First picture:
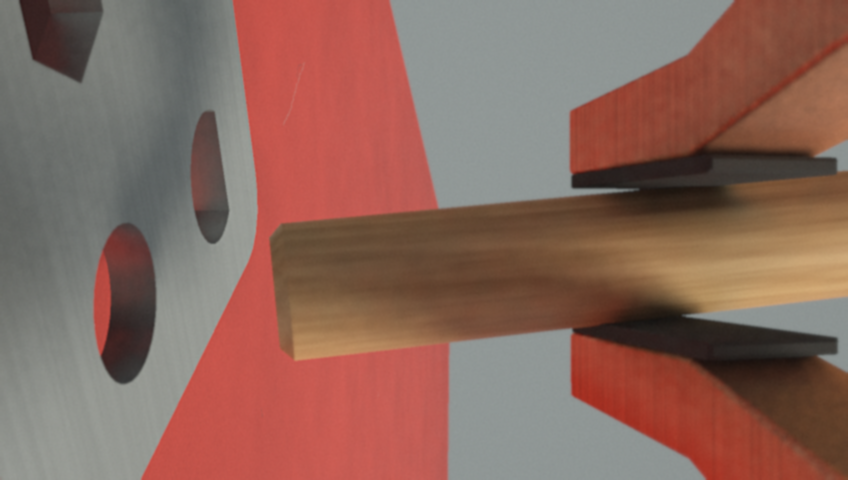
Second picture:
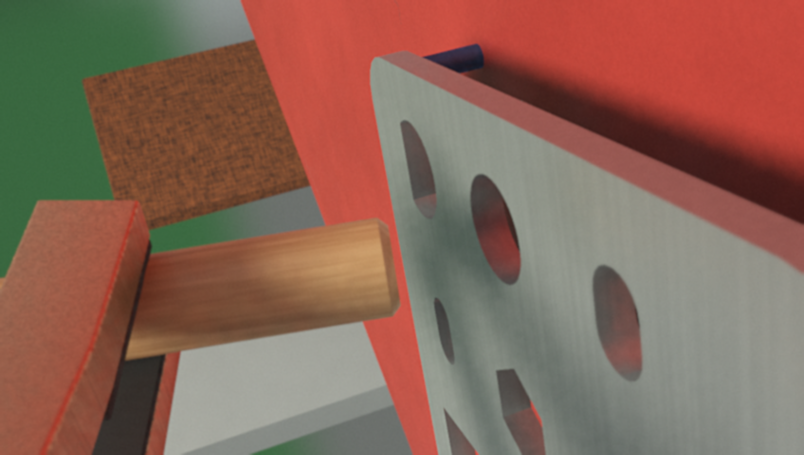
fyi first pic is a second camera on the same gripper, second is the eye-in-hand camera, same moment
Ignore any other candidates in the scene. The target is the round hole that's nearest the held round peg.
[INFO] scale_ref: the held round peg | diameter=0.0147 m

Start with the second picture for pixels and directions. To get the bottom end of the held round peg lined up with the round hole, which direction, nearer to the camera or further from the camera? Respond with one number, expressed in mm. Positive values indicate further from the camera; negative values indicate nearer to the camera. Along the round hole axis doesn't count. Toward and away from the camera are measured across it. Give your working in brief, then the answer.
The second picture: leading end at (394, 265), round hole at (494, 229)
The first picture: leading end at (274, 293), round hole at (127, 303)
Let g be the gap along the axis, d the offset away from the second picture's camera, and s the offset downward in the second picture
s ≈ 0.8 mm
In the second picture it looks 15.4 mm out along the axis: 0.94 g + 0.34 d = 15.4
In the first picture it looks -1.1 mm across the axis (down is positive): -0.83 d - 0.56 s = -1.1
Solving: g = 16.1 mm, d = 0.8 mm
Answer: -0.8

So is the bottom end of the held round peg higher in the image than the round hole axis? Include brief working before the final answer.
Leading end at (394, 265), round hole at (494, 229)
Gap along the axis ≈ 16.1 mm
Pushed straight in, it lands at (494, 235)
Its miss has a component of 5.0 px toward the bottom of the picture
Scale that way ≈ 6.67 px/mm
Offset = 5.0 / 6.67 = 0.7 mm
Answer: no

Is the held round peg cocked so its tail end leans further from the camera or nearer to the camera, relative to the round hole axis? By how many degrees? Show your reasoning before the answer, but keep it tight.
If it were straight, the held round peg would be seen about 77° from end-on
It's seen about 90° from end-on
Its tail end leans 90 - 77 = 13° further from the camera, so its leading end points nearer to the camera
Answer: further, 13 degrees

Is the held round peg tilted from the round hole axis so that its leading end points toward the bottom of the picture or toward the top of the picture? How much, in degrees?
down, 8 degrees
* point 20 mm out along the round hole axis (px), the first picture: (310, 303)
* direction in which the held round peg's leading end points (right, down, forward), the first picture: [-0.98, 0.10, -0.16]
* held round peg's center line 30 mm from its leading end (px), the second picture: (190, 298)
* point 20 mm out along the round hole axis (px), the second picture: (368, 267)
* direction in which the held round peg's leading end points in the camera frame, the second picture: [0.99, -0.16, 0.02]
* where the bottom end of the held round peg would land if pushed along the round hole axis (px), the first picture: (127, 293)

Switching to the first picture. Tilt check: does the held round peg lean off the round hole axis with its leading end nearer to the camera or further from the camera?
nearer

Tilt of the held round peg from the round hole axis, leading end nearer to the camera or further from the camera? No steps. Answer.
nearer
